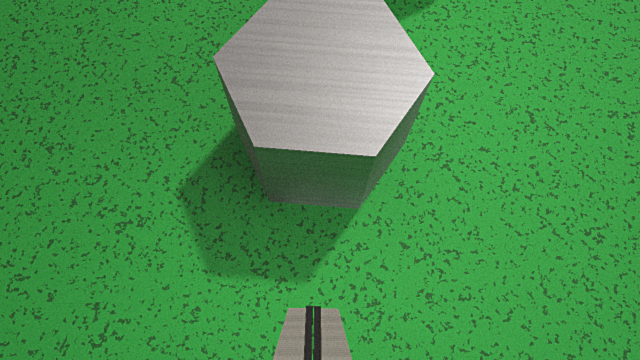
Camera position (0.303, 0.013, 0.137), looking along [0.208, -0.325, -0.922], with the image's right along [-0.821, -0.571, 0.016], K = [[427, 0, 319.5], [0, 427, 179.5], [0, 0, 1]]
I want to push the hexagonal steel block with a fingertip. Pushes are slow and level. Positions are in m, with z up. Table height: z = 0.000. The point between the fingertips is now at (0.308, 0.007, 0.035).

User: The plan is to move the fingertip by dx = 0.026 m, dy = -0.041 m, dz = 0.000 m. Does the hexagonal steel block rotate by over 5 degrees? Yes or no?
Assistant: No
